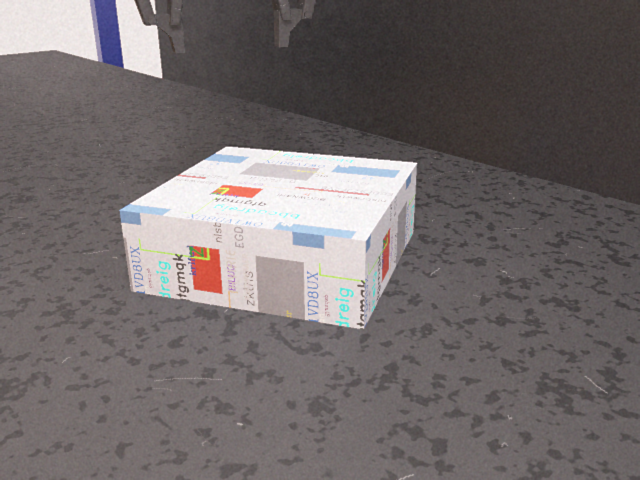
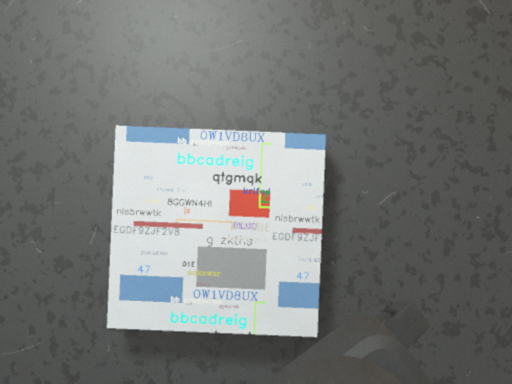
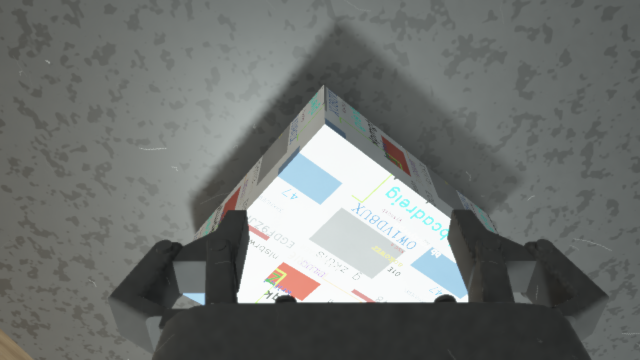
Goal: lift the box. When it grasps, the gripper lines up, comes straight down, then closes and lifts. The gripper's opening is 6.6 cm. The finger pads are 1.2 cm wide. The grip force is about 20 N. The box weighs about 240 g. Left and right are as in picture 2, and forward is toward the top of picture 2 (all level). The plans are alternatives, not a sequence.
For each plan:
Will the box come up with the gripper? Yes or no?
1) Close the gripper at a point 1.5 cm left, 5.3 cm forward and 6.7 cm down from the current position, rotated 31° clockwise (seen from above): No
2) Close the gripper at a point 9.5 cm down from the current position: No
